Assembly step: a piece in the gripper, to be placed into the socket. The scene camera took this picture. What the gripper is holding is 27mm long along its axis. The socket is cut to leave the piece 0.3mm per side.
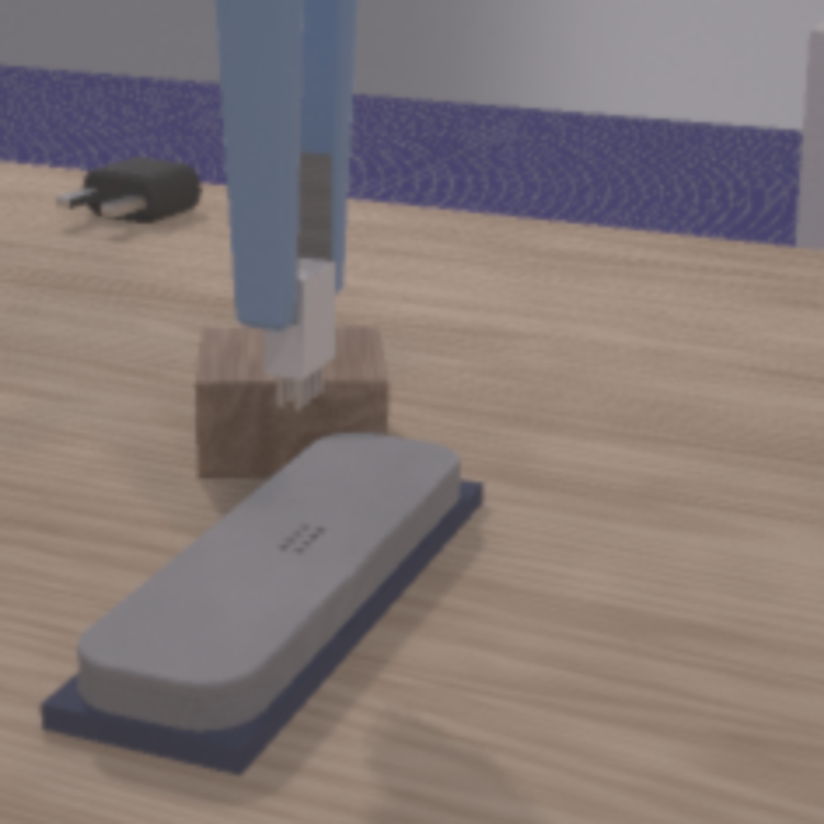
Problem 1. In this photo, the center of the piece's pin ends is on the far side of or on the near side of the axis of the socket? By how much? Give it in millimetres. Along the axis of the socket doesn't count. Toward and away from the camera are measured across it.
Near side, 0.1 mm
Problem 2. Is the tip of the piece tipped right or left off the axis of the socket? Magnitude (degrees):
0°
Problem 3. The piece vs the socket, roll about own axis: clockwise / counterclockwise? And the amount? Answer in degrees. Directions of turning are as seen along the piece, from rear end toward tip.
Unclear from this view: somewhere between 4° clockwise and 25° counterclockwise. I'd look again from closer, or from another side.
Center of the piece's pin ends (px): [301, 399]
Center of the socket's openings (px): [301, 538]
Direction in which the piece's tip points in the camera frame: [-0.01, 0.96, 0.27]
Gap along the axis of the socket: 30.1 mm
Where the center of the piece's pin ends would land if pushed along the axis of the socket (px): [302, 538]
